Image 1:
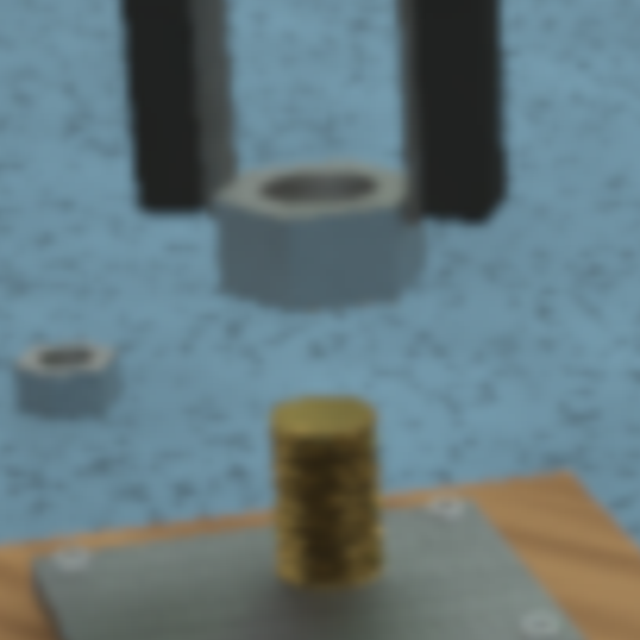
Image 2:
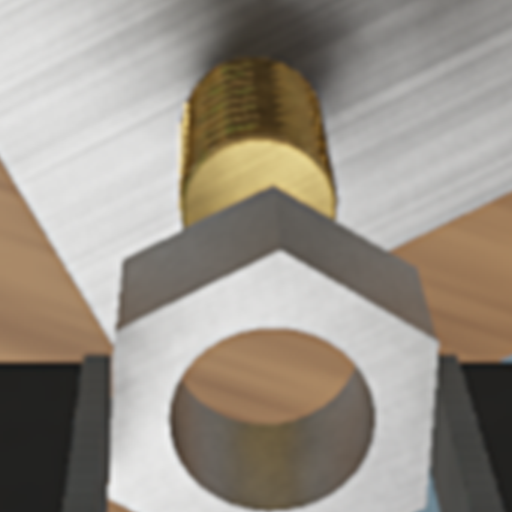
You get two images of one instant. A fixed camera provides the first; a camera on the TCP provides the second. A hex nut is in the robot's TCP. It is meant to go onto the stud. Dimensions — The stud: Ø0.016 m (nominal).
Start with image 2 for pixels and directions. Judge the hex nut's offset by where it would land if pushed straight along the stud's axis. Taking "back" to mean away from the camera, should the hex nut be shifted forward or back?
forward
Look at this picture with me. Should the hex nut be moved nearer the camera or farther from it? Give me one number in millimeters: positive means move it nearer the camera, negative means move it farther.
+4 mm
